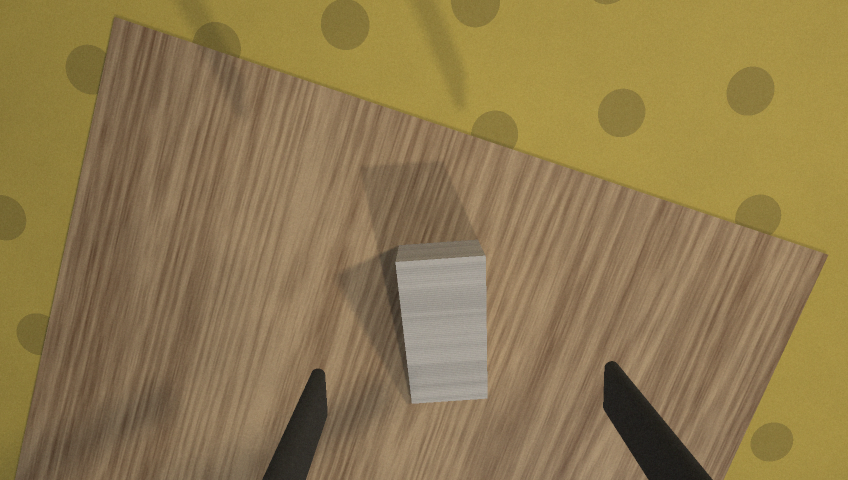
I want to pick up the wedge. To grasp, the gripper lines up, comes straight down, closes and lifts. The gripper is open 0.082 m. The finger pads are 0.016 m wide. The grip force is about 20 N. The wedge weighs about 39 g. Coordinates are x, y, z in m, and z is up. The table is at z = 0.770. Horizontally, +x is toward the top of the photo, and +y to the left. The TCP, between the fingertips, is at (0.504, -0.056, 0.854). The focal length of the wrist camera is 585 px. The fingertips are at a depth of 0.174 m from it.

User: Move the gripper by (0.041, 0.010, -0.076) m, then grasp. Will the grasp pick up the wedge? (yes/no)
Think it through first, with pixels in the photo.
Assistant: Open fingertips: (330, 218) and (529, 213)
Their height above the table: 0.008 m
Way in: clear.
Between the pads: nothing. They close 0.004 m to the side of it.
Answer: no
